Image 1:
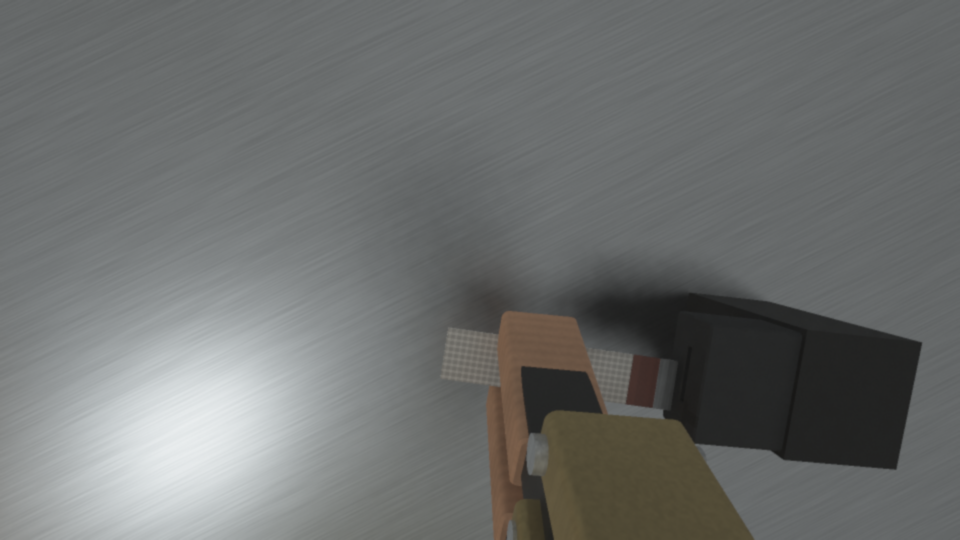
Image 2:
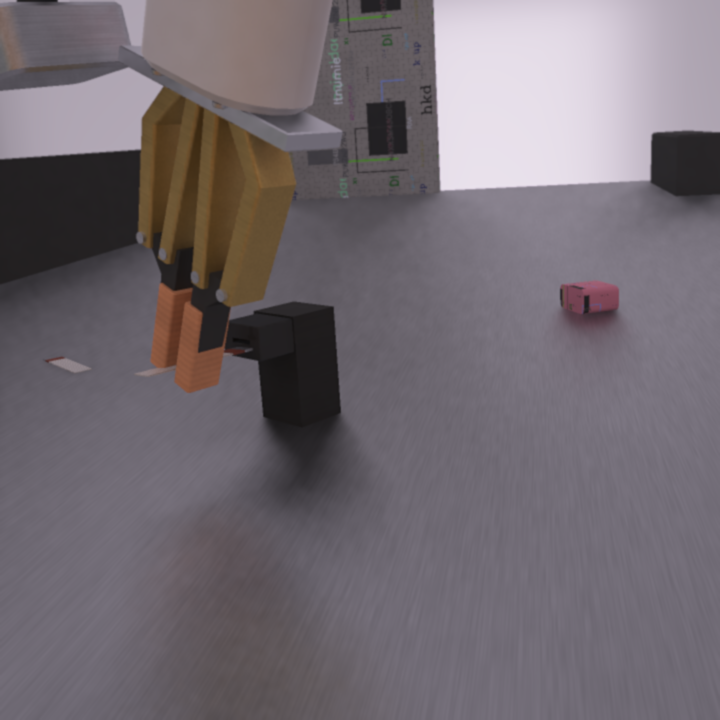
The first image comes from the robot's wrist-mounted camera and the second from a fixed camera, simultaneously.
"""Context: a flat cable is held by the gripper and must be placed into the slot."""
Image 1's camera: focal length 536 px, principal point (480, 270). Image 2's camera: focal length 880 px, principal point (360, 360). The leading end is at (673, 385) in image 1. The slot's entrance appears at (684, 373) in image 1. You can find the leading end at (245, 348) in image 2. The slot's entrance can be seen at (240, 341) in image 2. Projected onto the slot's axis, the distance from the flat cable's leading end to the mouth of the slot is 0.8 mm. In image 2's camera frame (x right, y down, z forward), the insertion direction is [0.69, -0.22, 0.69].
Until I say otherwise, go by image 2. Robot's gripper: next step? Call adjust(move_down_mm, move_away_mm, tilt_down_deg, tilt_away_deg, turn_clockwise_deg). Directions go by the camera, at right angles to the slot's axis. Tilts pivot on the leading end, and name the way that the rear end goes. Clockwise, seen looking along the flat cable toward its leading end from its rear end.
adjust(-3.4, 2.6, 1, -2, 5)
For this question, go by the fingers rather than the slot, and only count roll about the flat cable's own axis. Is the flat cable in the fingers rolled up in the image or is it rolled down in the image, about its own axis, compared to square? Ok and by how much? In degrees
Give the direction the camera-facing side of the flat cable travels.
Up, 27°
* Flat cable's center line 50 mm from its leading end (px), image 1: (444, 353)
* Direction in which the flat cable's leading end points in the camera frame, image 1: [0.98, 0.15, 0.09]
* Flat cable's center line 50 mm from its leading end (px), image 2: (141, 375)
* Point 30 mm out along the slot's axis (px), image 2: (182, 356)
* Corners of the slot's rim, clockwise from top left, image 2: (232, 337), (249, 340), (249, 344), (232, 341)
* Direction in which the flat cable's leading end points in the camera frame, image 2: [0.72, -0.22, 0.66]
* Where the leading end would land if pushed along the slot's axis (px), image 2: (246, 348)
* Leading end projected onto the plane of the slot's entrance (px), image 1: (677, 385)
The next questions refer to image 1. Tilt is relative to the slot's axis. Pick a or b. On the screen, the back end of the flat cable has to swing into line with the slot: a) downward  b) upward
a
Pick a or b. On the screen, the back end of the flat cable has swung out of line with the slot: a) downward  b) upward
b
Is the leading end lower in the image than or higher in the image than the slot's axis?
Lower
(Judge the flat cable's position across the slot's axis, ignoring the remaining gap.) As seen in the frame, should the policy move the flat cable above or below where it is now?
Above
